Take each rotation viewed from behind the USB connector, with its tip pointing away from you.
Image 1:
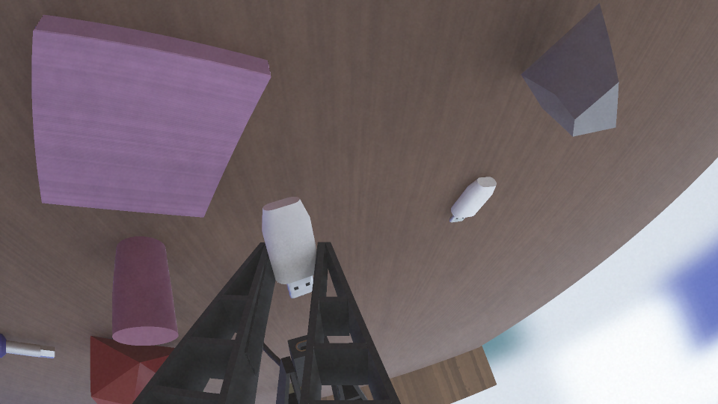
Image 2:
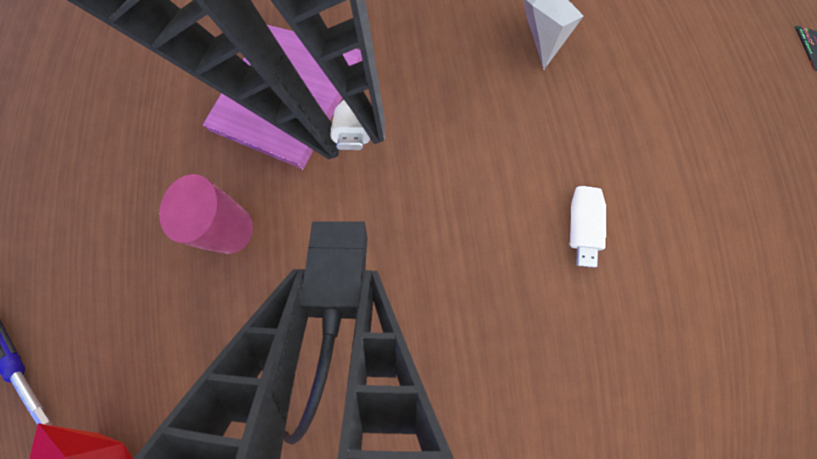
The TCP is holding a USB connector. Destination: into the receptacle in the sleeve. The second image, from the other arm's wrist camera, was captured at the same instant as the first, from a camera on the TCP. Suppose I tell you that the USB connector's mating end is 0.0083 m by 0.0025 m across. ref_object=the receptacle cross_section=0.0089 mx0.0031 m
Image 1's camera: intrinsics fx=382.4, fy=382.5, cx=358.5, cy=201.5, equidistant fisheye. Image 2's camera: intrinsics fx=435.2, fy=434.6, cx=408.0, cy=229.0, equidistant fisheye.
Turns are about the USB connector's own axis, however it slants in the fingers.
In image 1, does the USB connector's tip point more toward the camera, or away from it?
Away
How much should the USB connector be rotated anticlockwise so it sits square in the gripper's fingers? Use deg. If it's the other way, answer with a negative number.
-26.0
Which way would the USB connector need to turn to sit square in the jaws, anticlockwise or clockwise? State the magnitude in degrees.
Clockwise, 26.0°
